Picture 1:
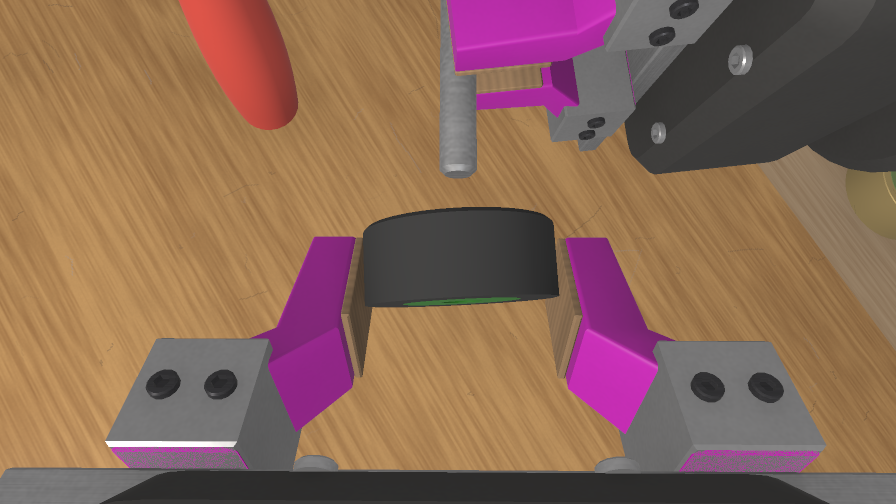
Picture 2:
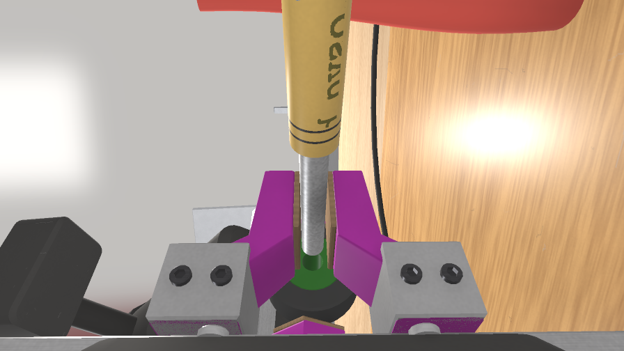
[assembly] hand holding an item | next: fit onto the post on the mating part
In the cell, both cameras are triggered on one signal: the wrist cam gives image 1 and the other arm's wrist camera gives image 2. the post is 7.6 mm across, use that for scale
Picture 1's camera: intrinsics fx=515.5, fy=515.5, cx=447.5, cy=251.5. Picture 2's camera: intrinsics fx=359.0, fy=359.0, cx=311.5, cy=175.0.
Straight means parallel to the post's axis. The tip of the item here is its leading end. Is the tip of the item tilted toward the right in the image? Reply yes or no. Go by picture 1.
no
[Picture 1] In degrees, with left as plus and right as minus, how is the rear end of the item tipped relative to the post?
-3°
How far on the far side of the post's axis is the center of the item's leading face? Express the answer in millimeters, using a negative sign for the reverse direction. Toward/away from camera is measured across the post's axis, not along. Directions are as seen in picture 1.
0.1
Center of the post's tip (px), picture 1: [458, 174]
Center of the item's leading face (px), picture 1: [457, 227]
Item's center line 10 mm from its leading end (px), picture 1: [460, 277]
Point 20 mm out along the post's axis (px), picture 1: [457, 273]
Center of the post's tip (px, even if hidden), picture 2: [312, 247]
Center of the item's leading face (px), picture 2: [312, 261]
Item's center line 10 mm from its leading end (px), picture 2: [312, 274]
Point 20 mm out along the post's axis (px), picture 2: [312, 271]
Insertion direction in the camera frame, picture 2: [0.01, -0.64, -0.77]
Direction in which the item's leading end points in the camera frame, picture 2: [0.00, -0.68, -0.73]
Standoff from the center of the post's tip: 10.8 mm
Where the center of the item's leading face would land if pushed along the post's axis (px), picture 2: [312, 247]
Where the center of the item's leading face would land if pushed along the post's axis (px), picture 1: [457, 174]
